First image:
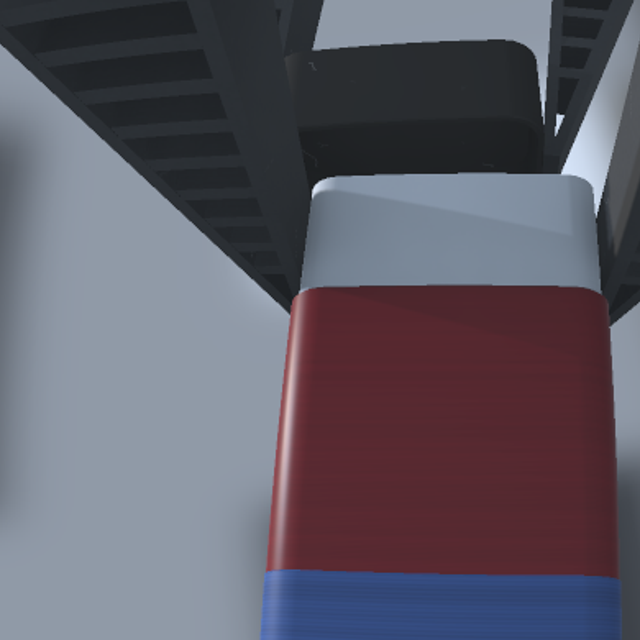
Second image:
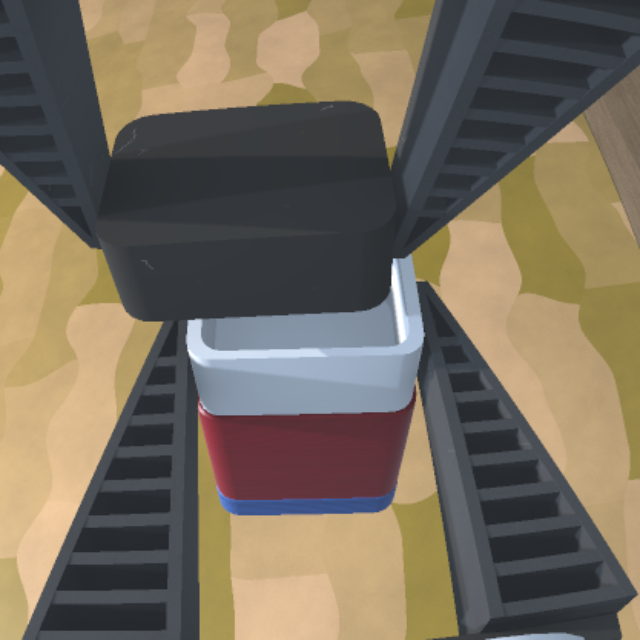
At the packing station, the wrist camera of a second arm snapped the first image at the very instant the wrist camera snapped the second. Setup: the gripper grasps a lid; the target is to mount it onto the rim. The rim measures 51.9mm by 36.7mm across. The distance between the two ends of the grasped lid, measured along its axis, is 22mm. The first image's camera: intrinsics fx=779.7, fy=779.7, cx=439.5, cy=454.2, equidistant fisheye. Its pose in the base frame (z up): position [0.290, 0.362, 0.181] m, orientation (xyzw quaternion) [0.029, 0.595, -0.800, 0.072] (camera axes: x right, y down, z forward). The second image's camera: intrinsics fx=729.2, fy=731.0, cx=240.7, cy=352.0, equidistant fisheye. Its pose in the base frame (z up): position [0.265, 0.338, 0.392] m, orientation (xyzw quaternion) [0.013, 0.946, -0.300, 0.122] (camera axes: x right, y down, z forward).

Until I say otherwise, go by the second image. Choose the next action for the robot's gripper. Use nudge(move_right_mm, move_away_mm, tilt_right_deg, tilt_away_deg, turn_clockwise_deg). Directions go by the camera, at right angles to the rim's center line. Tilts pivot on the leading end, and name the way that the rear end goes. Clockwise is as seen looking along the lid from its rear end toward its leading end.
nudge(10.1, -2.5, 2, 0, 0)

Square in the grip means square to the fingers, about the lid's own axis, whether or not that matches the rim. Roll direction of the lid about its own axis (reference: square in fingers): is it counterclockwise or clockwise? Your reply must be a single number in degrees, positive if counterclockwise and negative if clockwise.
0.0

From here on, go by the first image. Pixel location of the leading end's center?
(408, 183)

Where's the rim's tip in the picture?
(455, 229)

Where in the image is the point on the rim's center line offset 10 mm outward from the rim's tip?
(456, 189)

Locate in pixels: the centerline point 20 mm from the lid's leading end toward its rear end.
(410, 114)

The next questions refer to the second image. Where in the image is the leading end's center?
(255, 244)

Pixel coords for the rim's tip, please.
(303, 291)

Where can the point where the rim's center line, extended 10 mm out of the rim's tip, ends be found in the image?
(303, 261)

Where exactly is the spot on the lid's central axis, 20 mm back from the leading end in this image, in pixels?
(245, 173)

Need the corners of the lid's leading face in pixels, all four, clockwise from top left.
(141, 192), (375, 177), (394, 311), (117, 324)

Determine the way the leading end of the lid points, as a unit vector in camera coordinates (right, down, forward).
[0.11, 0.59, 0.80]

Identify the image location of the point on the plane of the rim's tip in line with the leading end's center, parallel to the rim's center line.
(259, 285)

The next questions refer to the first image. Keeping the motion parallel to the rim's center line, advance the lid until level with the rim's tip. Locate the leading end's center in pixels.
(405, 236)

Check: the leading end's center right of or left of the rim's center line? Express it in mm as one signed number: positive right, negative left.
-9.9

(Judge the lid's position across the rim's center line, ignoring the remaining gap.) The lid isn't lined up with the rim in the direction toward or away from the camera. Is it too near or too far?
Too far

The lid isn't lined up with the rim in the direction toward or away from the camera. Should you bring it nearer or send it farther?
Nearer
